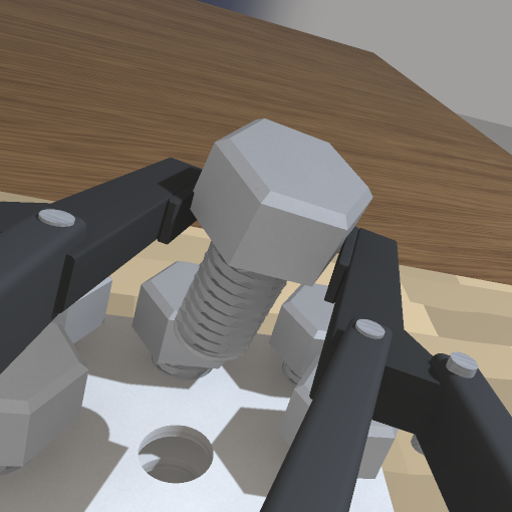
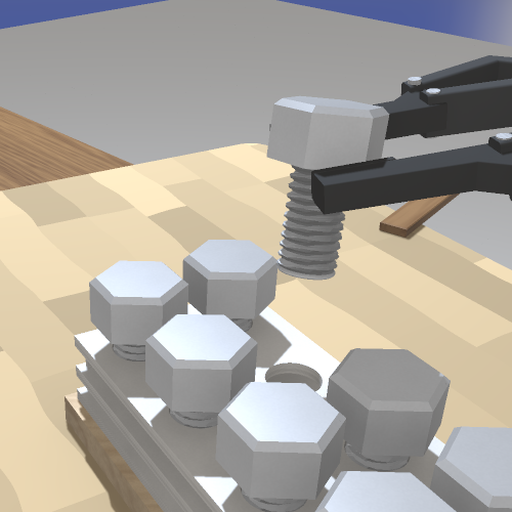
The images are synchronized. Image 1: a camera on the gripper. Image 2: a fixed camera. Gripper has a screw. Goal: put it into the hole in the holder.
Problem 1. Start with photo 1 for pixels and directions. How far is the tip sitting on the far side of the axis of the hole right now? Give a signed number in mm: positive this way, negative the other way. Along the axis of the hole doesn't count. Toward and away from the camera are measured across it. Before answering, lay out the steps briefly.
Photo 1: tip at [211, 332], hole at [176, 452]
Photo 2: tip at [305, 271], hole at [293, 378]
Let g be the gap along the axis, d the offset away from photo 1's camera, and s the offset to the right in photo 1
s ≈ 0.0 mm
In photo 1 it looks 28.7 mm out along the axis: 0.67 g + 0.75 d = 28.7
In photo 2 it looks 35.6 mm out along the axis: 0.82 g - 0.29 d + 0.49 s = 35.6
Solving: g = 43.3 mm, d = -0.4 mm
Final answer: -0.4

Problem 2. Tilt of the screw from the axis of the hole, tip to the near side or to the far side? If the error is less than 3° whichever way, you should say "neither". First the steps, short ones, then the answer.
If it were straight, the screw would be seen about 52° from end-on
It's seen about 44° from end-on
Its tail end leans 52 - 44 = 8° to the near side, so its tip points to the far side
Final answer: Far side

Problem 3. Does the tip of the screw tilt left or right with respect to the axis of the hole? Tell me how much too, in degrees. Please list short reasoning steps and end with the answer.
Tip at [211, 332]
50 mm back along its center line: [294, 180]
If it were straight, that would be at [264, 154]
The difference has a component of 35.5 px right
At about 4.76 px/mm, that's 35.5 / 4.76 = 7.5 mm
Its tail end leans asin(7.5 / 50) = 9° that way, so its tip points left
Final answer: 9° left
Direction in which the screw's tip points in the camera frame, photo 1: [-0.50, 0.72, 0.48]
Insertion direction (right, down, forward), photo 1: [-0.35, 0.85, 0.39]
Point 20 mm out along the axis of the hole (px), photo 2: [298, 330]
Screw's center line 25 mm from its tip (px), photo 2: [317, 196]
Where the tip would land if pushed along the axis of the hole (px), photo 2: [293, 378]
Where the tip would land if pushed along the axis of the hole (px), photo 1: [176, 452]
